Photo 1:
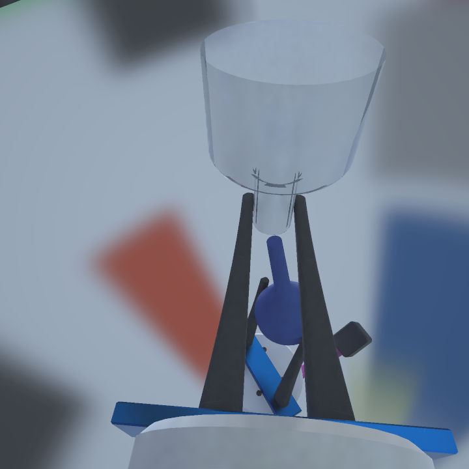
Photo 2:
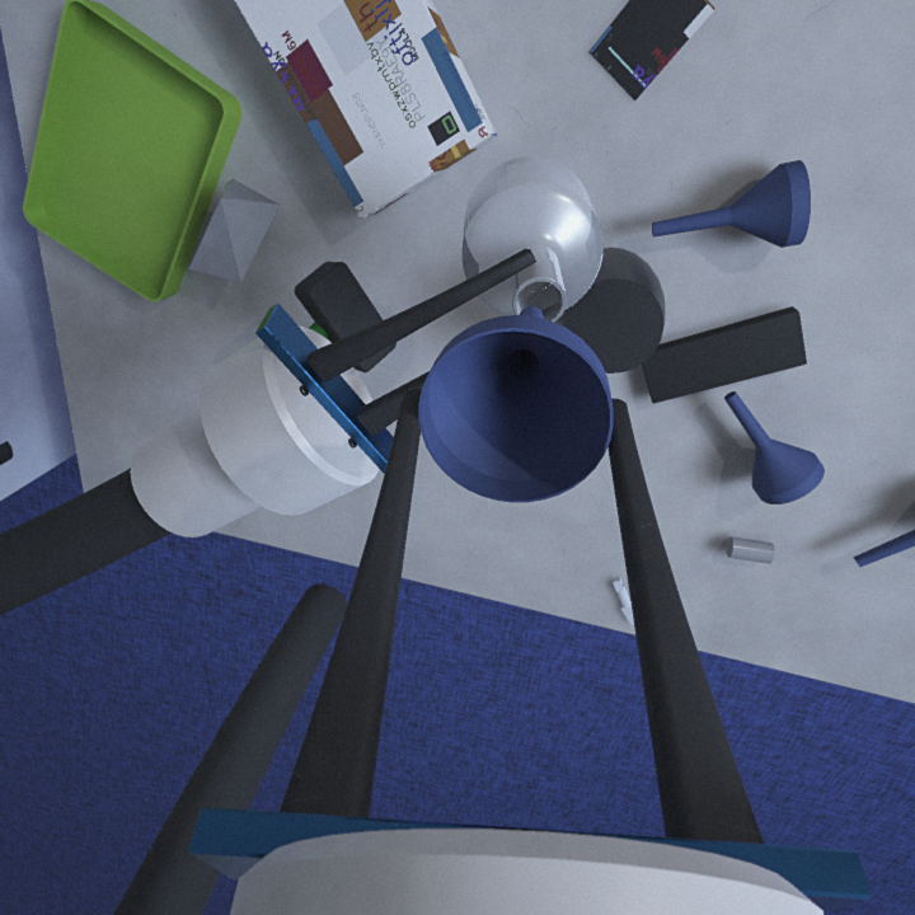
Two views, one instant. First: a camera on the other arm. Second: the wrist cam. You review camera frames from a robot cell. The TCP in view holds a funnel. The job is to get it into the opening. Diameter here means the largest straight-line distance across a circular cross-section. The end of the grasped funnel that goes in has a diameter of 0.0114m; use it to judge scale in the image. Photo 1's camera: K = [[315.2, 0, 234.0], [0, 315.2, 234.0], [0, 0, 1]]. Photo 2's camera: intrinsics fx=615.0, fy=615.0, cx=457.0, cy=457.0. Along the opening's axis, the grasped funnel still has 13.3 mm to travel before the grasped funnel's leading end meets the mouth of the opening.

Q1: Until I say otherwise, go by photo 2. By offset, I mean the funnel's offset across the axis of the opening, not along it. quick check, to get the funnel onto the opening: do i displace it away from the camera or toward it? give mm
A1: away from the camera, 1.2 mm
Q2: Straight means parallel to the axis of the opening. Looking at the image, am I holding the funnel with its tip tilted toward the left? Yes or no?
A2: No
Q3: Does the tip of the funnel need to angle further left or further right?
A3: Further left
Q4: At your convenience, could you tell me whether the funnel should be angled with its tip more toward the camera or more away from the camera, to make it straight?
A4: Toward
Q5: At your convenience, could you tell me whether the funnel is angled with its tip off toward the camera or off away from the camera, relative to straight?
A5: Away
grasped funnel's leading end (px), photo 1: (274, 241)
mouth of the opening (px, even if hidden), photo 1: (271, 221)
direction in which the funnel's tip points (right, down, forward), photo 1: [-0.21, -0.67, -0.71]
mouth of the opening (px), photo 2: (539, 303)
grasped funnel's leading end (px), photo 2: (531, 317)
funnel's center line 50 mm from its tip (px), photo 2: (522, 367)
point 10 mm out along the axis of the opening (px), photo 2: (541, 314)
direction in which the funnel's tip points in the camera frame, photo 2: [0.15, -0.50, 0.85]
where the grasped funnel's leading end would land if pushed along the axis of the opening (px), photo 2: (529, 302)
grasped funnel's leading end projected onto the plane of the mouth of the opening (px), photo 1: (276, 225)
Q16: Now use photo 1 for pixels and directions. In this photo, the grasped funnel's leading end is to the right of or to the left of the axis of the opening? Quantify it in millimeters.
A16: right, 2.8 mm
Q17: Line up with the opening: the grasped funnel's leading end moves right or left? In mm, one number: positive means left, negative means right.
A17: 2.8
